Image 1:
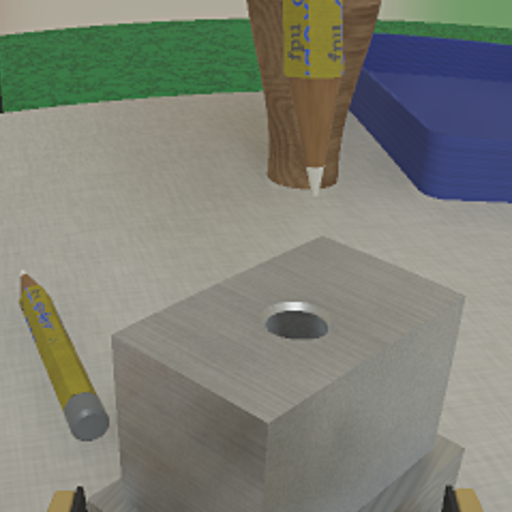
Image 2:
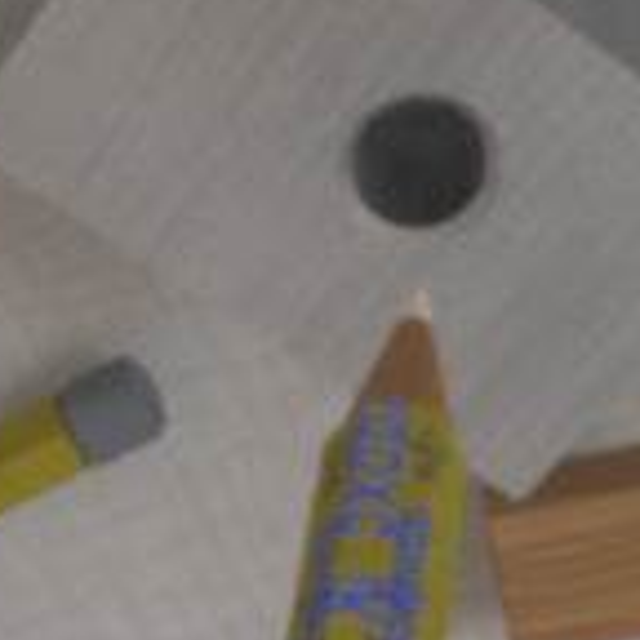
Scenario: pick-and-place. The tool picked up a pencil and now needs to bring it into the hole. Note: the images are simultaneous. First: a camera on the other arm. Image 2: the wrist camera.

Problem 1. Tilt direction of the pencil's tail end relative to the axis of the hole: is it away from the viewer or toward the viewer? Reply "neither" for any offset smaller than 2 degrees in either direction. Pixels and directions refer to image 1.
away

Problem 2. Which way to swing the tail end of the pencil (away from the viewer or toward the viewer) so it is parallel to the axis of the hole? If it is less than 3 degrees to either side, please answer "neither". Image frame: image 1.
toward

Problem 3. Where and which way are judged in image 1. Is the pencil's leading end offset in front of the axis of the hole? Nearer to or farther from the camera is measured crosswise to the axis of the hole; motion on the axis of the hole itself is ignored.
no

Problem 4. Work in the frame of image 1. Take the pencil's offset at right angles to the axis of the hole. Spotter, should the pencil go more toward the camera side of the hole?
Yes

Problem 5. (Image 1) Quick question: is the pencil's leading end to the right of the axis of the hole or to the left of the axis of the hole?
right

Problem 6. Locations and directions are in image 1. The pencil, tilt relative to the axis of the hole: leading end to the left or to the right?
right

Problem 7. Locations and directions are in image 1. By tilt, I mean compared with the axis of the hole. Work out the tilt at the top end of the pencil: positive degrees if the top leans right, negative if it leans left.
-4°
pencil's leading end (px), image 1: [315, 195]
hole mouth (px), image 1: [297, 320]
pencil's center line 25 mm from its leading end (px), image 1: [313, 44]
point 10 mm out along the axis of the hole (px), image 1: [301, 269]
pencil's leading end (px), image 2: [419, 296]
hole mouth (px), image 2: [419, 171]
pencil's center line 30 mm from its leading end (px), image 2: [381, 544]
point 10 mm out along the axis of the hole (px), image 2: [424, 228]
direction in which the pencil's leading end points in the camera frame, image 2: [0.16, -0.70, 0.69]
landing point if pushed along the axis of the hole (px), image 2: [407, 157]
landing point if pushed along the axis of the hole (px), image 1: [305, 318]

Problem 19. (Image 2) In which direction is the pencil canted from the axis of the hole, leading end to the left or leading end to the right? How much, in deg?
right, 7 degrees

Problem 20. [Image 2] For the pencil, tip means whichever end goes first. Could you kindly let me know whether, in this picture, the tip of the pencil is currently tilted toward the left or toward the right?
The tip is tilted toward the right.
